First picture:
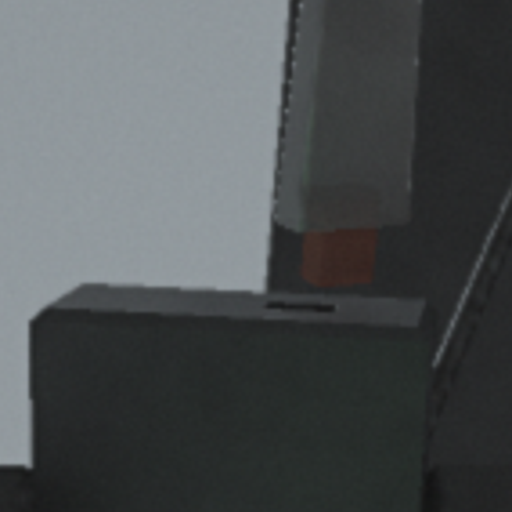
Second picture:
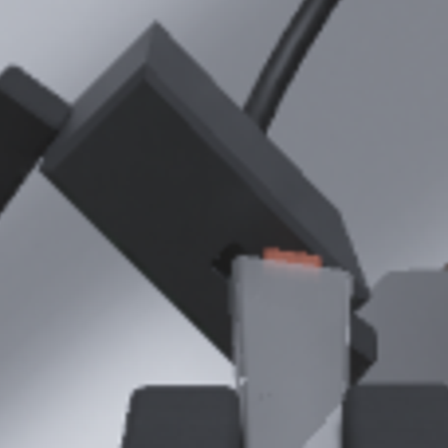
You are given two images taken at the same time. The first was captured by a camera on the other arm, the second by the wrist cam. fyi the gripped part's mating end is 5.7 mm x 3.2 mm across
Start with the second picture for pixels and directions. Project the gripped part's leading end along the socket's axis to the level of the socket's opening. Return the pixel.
(289, 262)
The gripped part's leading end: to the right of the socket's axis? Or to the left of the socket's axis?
Right
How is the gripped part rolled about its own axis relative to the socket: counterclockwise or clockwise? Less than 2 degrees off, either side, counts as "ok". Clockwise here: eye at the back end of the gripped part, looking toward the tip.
Counterclockwise
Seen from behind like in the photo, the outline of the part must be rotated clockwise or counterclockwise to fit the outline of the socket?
clockwise
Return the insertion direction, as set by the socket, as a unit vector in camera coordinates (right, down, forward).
[-0.02, -0.30, 0.95]
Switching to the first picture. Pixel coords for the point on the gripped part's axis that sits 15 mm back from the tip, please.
(351, 113)
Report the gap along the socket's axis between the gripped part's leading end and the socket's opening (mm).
2
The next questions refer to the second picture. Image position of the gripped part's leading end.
(290, 266)
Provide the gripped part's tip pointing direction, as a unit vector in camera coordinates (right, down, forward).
[0.02, -0.42, 0.91]
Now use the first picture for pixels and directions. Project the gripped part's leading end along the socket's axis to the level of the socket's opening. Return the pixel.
(335, 300)
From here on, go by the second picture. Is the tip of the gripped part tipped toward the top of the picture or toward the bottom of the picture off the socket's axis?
Up
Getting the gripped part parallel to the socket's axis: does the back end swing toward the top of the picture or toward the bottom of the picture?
Up
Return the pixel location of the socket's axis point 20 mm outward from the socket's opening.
(246, 318)
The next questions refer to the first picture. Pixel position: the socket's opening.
(300, 306)
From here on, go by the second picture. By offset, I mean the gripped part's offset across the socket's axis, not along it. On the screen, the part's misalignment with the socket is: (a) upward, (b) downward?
(a) upward
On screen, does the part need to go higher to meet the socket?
No
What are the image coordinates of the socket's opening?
(241, 272)
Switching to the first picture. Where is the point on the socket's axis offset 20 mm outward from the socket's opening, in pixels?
(308, 74)
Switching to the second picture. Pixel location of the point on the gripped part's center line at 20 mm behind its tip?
(290, 335)
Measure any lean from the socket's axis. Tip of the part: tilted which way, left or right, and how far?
2° to the right
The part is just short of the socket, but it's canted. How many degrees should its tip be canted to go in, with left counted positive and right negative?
+2°
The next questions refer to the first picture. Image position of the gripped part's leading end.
(336, 280)
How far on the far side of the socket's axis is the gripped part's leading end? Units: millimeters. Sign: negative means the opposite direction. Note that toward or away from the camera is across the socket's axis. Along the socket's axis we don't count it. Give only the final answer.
+4
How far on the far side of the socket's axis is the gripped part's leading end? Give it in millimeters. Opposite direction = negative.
+4
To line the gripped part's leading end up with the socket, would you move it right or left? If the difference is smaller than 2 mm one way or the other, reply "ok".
Left
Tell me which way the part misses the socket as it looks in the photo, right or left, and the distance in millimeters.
Right, 3 millimeters
